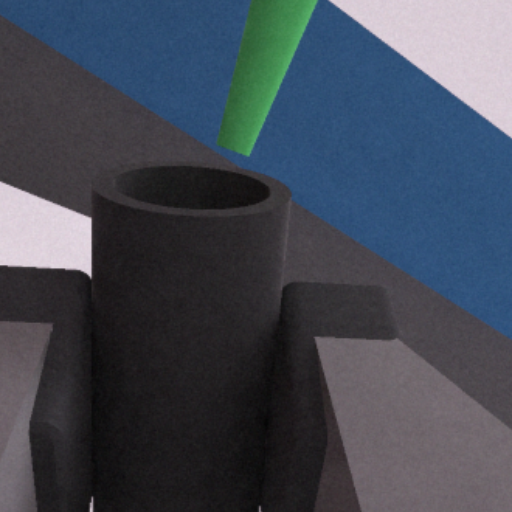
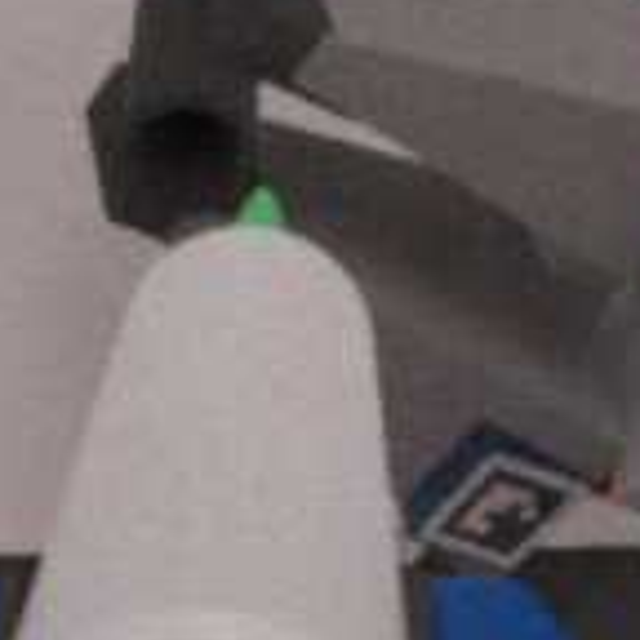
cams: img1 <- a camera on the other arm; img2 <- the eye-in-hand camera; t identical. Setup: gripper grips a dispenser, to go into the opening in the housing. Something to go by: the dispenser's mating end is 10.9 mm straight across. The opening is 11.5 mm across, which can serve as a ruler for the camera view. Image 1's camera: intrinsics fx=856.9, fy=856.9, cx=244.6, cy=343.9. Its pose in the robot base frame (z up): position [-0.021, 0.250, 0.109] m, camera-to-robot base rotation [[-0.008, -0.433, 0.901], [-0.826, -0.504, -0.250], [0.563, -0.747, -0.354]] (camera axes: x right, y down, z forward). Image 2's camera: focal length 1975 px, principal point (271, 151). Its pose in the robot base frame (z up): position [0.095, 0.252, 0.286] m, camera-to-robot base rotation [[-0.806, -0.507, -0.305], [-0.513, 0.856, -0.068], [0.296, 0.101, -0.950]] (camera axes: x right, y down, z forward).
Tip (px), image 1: (232, 150)
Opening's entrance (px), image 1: (192, 186)
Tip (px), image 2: (262, 199)
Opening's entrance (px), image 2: (187, 156)
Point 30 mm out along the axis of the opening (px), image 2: (175, 332)
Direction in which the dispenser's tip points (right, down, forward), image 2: [0.02, -0.19, 0.98]
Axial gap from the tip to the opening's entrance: 4 mm
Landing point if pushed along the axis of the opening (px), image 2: (262, 175)
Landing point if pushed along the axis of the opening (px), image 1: (227, 219)
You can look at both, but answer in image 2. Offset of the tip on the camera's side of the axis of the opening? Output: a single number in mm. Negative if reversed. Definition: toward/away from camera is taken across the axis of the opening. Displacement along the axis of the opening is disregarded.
-2
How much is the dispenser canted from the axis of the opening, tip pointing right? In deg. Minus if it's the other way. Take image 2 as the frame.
2
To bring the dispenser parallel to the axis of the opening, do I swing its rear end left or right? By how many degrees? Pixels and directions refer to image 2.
Right, 2 degrees
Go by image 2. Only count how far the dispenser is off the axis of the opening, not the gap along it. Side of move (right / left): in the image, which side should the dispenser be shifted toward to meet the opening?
Left
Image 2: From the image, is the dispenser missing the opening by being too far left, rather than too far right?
No
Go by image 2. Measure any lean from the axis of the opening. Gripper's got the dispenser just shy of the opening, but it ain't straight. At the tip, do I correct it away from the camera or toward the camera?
Toward
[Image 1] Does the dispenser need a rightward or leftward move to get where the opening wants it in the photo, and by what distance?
Leftward, 3 mm
